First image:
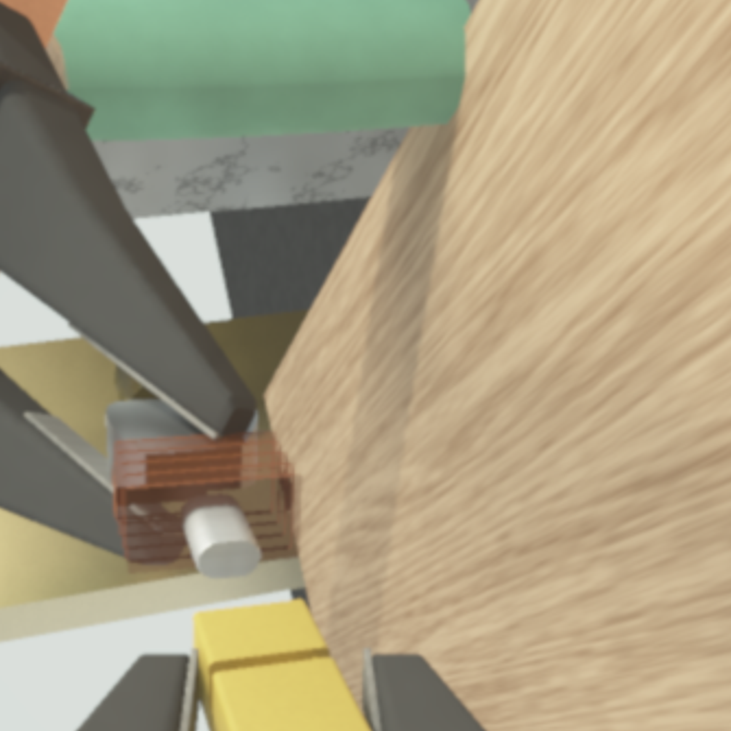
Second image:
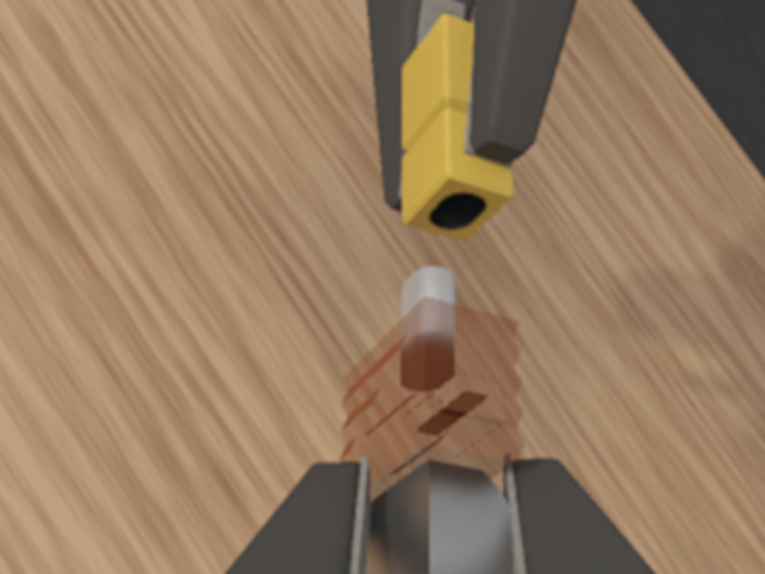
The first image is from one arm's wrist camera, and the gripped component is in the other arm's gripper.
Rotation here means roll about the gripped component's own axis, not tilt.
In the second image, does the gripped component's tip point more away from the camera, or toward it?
away
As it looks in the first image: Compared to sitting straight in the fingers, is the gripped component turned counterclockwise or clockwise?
counterclockwise
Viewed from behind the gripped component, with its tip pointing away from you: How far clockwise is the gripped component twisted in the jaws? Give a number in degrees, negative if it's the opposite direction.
28
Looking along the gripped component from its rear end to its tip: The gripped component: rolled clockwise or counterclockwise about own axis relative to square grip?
clockwise
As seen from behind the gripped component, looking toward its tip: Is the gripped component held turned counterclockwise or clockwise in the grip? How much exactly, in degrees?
clockwise, 28 degrees
